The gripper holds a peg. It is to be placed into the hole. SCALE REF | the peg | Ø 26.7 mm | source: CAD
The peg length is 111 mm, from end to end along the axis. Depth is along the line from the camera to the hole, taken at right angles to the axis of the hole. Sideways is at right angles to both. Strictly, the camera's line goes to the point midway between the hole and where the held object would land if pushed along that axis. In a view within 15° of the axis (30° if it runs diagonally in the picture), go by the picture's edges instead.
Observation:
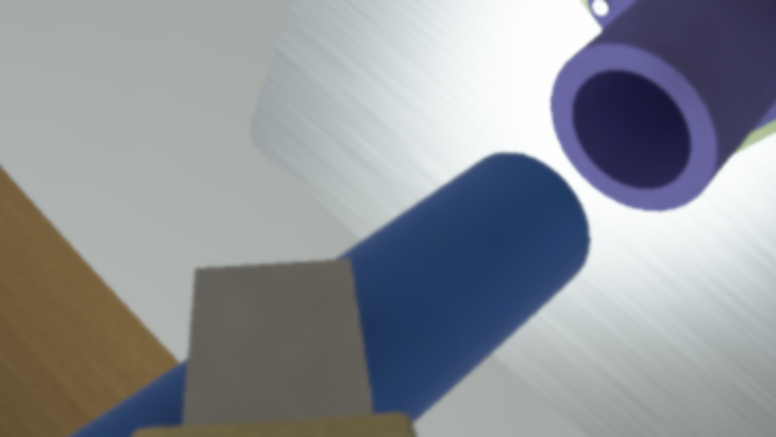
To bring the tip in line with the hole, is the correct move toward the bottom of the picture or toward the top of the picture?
Down

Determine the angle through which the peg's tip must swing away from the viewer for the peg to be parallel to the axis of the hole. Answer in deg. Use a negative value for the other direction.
-5
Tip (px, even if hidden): (530, 216)
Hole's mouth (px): (630, 130)
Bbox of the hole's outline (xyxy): [572, 69, 691, 189]
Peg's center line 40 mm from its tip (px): (392, 324)
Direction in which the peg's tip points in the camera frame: [0.62, -0.37, 0.70]

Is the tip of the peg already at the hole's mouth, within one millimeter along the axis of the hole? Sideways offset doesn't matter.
No
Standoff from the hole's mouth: 3.71 cm
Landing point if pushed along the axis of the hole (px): (626, 121)
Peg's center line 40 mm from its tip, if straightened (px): (394, 347)
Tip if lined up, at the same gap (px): (534, 227)
